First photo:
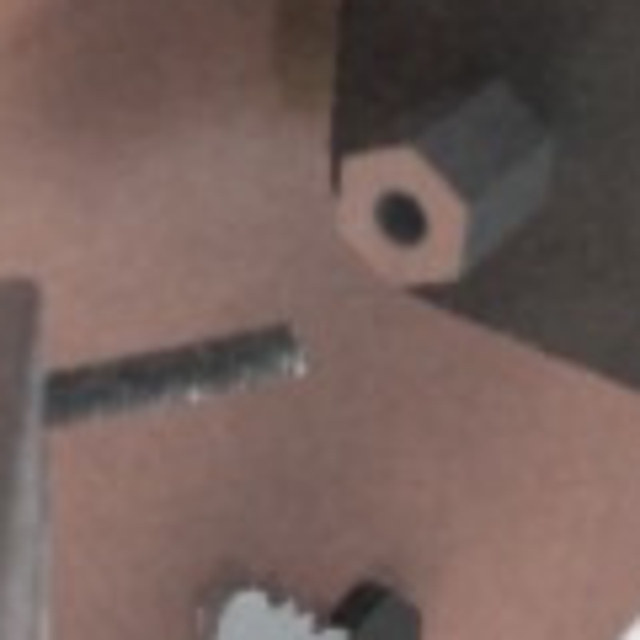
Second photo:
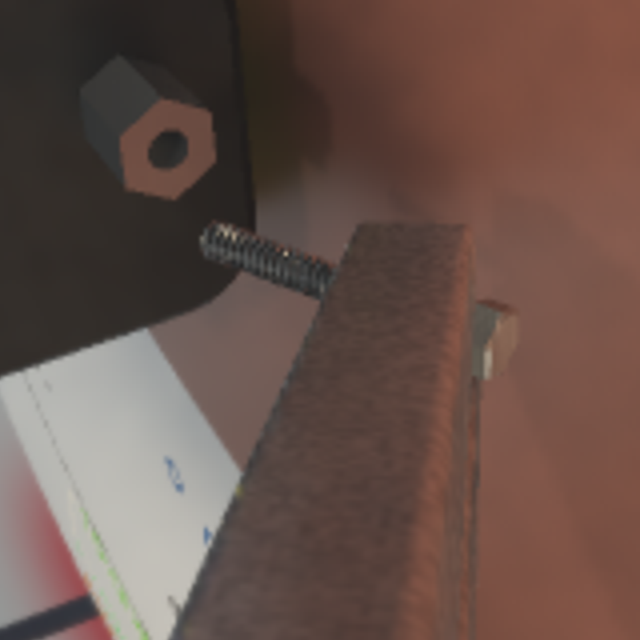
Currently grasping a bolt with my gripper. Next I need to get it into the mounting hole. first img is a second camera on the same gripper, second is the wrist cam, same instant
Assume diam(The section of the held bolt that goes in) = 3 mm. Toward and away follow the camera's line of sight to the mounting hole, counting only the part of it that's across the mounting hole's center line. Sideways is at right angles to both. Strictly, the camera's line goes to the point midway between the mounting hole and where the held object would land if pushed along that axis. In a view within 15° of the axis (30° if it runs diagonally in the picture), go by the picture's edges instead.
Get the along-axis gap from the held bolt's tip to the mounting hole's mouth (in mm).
14.3 mm

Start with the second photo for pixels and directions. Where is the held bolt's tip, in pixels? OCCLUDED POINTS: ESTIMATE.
(212, 238)

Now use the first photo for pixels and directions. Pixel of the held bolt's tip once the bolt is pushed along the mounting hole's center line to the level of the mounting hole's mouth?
(437, 231)

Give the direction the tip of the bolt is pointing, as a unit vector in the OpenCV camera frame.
[0.91, -0.13, 0.39]

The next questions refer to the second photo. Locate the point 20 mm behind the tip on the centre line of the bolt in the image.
(452, 326)

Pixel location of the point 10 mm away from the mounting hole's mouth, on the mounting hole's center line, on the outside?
(217, 202)

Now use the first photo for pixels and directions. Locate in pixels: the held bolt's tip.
(293, 349)

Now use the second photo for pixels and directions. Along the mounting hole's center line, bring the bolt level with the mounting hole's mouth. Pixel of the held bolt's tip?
(141, 159)

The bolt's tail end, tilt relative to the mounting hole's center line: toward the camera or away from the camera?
Away

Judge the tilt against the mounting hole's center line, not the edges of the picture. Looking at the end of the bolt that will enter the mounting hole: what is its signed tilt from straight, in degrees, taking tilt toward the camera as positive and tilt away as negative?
17°

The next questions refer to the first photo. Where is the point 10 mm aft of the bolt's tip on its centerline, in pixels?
(109, 388)

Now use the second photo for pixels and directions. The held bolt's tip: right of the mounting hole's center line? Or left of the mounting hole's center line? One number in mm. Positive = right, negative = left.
-2.2

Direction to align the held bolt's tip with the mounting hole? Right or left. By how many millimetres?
Right, 2.2 mm

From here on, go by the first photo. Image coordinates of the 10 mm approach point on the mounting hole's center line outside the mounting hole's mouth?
(301, 296)

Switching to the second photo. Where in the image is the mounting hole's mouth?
(168, 150)

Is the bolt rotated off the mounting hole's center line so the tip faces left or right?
Left

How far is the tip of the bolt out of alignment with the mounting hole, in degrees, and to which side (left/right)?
22 degrees, left

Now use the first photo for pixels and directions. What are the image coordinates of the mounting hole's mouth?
(400, 218)

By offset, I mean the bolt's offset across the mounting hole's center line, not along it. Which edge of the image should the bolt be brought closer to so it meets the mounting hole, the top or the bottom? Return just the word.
top

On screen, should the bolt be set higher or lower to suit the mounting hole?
higher

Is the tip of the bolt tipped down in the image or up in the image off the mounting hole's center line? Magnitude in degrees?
Down, 24 degrees

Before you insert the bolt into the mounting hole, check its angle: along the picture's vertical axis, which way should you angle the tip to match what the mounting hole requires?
Up
